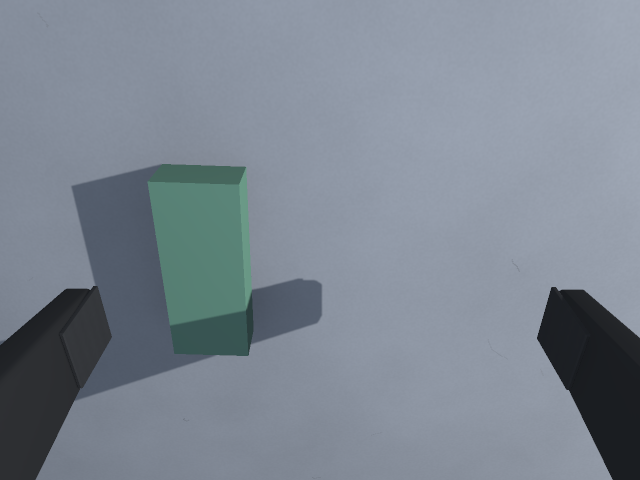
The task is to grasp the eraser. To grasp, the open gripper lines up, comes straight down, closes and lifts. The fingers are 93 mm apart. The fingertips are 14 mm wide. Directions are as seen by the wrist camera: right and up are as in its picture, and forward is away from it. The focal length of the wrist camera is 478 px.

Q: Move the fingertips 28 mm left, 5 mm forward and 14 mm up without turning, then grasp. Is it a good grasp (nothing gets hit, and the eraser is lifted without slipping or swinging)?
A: No
